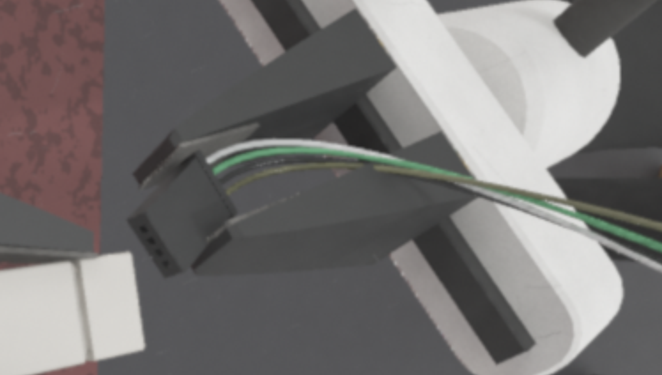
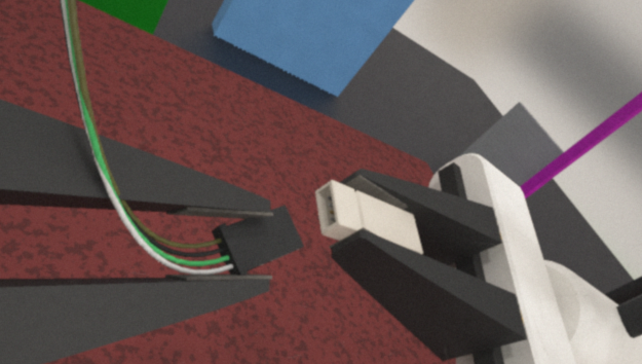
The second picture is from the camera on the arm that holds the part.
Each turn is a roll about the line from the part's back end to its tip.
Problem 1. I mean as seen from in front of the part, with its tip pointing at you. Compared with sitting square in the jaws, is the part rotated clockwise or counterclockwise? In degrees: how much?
16.2° clockwise

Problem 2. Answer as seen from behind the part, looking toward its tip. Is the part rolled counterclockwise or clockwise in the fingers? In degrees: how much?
16.2° counterclockwise
